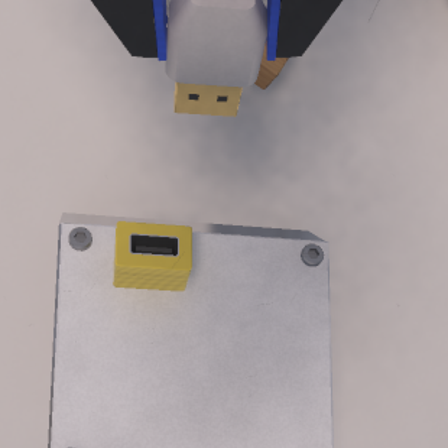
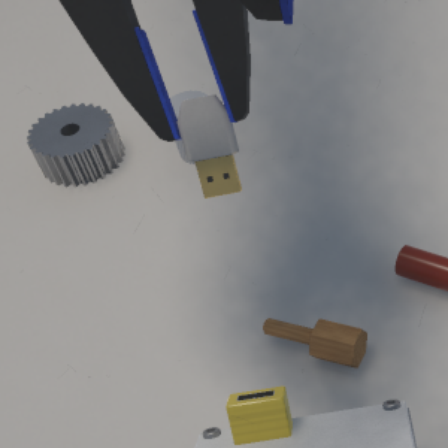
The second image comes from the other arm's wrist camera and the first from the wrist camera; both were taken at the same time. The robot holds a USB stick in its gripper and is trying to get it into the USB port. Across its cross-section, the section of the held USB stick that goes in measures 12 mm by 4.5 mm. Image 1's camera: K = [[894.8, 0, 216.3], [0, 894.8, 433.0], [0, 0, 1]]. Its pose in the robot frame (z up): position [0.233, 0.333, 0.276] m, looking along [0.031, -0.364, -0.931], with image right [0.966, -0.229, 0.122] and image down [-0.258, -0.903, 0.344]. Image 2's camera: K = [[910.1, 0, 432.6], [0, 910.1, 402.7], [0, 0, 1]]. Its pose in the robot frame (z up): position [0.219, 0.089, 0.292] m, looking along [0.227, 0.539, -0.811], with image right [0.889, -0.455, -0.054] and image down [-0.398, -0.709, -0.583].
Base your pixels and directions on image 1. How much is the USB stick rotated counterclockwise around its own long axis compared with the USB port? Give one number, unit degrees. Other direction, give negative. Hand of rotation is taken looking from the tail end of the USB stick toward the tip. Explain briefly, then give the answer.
Across its tip, its midline runs from (174, 103) to (236, 107)
Matched to the USB port, that would run from (174, 103) to (236, 107)
So it's rolled about 0°
Answer: 0
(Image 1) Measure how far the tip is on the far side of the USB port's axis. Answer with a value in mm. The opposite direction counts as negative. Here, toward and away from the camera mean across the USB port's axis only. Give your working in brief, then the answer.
Image 1: tip at (205, 105), USB port at (154, 245)
Image 2: tip at (223, 194), USB port at (255, 395)
Let g be the gap along the axis, d the offset away from image 1's camera, and s the offset to the right in image 1
s ≈ 4.6 mm
In image 1 it looks 27.7 mm out along the axis: 0.43 g + 0.9 d - 0.02 s = 27.7
In image 2 it looks 66.3 mm out along the axis: 0.95 g + 0.3 d - 0.1 s = 66.3
Solving: g = 71.3 mm, d = -3.2 mm
Answer: -3.2
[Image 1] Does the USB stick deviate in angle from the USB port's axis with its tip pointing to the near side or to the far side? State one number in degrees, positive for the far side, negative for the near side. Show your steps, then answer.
If it were straight, the USB stick would be seen about 34° from end-on
It's seen about 34° from end-on
Its tail end leans 34 - 34 = 0°
Answer: 0
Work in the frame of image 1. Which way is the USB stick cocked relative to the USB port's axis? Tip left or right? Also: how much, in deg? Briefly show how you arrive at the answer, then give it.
Tip at (205, 105)
20 mm back along its center line: (215, 36)
If it were straight, that would be at (221, 36)
The difference has a component of 5.6 px left
At about 5.93 px/mm, that's 5.6 / 5.93 = 0.9 mm
Its tail end leans asin(0.9 / 20) = 3° that way, so its tip points right
Answer: right, 3 deg
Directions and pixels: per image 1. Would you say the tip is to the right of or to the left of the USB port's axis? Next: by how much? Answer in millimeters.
right, 4.6 mm
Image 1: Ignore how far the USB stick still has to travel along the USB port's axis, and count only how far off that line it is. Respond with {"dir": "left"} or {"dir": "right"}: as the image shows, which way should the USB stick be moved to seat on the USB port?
{"dir": "left"}
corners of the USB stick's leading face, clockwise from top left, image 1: (174, 92), (236, 96), (236, 117), (173, 113)
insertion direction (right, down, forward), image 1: [-0.15, 0.23, 0.96]
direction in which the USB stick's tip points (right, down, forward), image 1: [-0.10, 0.23, 0.97]
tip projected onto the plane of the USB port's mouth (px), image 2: (266, 397)
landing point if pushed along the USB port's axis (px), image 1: (168, 259)
